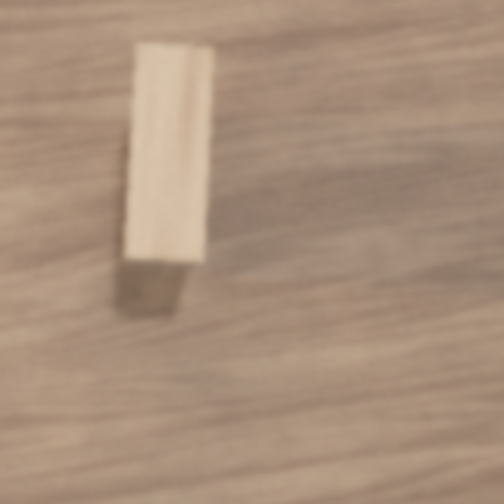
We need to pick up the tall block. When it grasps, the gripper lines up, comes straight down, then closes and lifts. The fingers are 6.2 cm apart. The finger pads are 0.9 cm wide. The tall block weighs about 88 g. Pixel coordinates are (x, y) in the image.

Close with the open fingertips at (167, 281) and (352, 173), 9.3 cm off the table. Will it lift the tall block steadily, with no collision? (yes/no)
no
